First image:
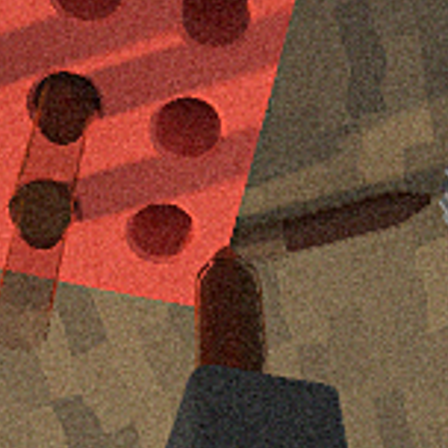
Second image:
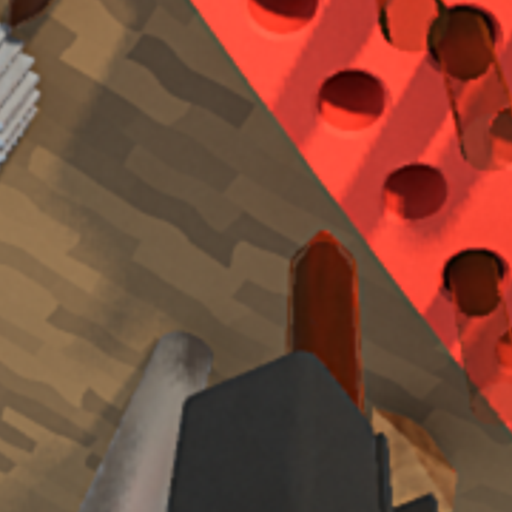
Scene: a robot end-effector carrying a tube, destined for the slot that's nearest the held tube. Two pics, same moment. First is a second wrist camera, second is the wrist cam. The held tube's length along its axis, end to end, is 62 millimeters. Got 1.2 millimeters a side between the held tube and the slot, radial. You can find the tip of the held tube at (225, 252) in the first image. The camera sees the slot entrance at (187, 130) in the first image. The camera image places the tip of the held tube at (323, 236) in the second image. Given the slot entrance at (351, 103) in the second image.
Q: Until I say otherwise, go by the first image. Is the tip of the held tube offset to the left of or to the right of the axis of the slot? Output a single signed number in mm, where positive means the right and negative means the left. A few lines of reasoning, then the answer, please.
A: Tip at (225, 252), slot at (187, 130)
Gap along the axis ≈ 34.9 mm
Pushed straight in, it lands at (219, 137)
Its miss has a component of 31.6 px to the right
Scale that way ≈ 6.08 px/mm
Offset = 31.6 / 6.08 = 5.2 mm
Final answer: 5.2
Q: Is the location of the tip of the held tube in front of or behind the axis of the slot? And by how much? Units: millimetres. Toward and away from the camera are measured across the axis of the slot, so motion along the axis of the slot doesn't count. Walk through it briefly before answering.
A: The first image: tip at (225, 252), slot at (187, 130)
The second image: tip at (323, 236), slot at (351, 103)
Let g be the gap along the axis, d the offset away from the first image's camera, and s the offset to the right in the first image
s ≈ 5.2 mm
In the first image it looks 16.8 mm out along the axis: 0.45 g + 0.89 d - 0.03 s = 16.8
In the second image it looks 17.7 mm out along the axis: 0.44 g - 0.66 d + 0.6 s = 17.7
Solving: g = 35.1 mm, d = 1.3 mm
Final answer: 1.3 mm behind
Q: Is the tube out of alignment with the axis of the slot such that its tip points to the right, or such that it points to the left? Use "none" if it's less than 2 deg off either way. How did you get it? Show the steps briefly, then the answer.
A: Tip at (225, 252)
20 mm back along its center line: (230, 341)
If it were straight, that would be at (230, 341)
The difference has a component of 0.0 px to the right
At about 8.33 px/mm, that's 0.0 / 8.33 = 0.0 mm
Its back end leans asin(0.0 / 20) = 0° that way
Final answer: none
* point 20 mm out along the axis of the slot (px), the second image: (355, 164)
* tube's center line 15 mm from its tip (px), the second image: (323, 303)
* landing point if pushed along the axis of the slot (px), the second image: (322, 118)
